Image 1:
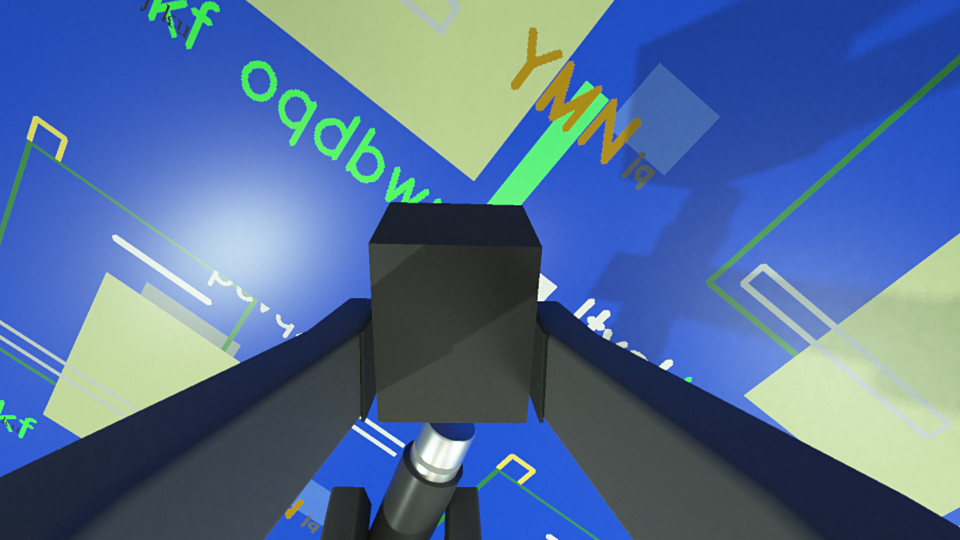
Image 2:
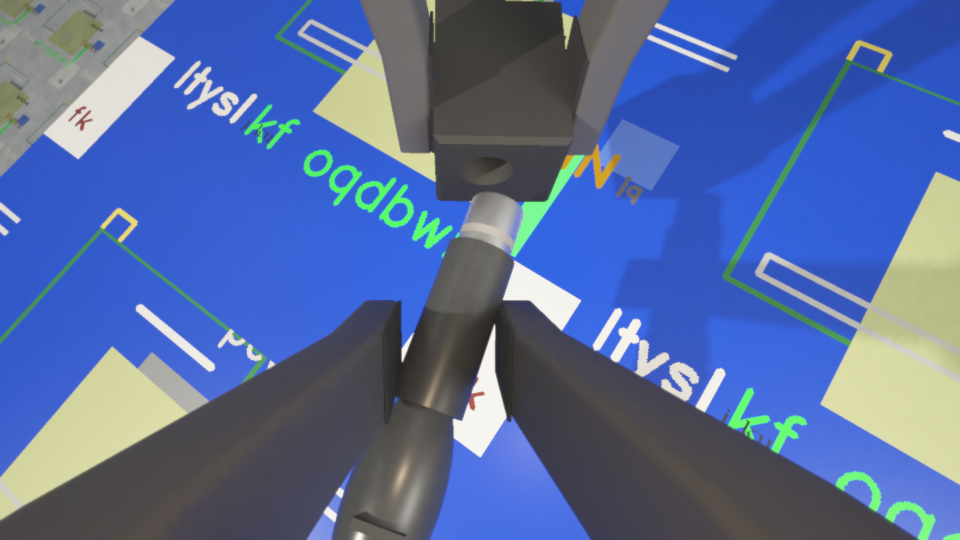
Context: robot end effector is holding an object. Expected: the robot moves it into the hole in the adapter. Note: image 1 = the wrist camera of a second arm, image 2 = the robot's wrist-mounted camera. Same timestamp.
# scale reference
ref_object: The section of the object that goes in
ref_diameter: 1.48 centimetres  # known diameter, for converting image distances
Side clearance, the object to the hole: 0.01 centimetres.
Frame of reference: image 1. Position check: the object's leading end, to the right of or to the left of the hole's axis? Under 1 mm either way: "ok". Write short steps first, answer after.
Leading end at (451, 422), hole at (440, 389)
Gap along the axis ≈ 10.8 mm
Pushed straight in, it lands at (452, 390)
Its miss has a component of 11.7 px to the right
Scale that way ≈ 3.71 px/mm
Offset = 11.7 / 3.71 = 3.2 mm
Answer: right
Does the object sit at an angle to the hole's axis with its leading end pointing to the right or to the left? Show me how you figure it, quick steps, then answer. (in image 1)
Leading end at (451, 422)
30 mm back along its center line: (416, 497)
If it were straight, that would be at (450, 502)
The difference has a component of 33.8 px to the left
At about 3.34 px/mm, that's 33.8 / 3.34 = 10.1 mm
Its rear end leans asin(10.1 / 30) = 20° that way, so its leading end points to the right
Answer: right
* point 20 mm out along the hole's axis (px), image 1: (440, 448)
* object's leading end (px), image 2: (498, 206)
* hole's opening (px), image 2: (486, 171)
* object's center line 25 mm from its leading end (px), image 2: (469, 288)
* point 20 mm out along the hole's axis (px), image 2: (488, 237)
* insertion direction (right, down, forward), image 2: [-0.02, -0.95, 0.32]
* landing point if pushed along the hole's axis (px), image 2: (497, 171)
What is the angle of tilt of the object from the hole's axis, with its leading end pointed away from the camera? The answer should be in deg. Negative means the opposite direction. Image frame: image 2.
2
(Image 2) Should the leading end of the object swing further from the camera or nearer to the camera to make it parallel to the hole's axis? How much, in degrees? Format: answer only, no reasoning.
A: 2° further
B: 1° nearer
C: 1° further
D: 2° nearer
D
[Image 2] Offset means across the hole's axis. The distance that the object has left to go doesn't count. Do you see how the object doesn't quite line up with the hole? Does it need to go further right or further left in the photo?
It needs to go further left.
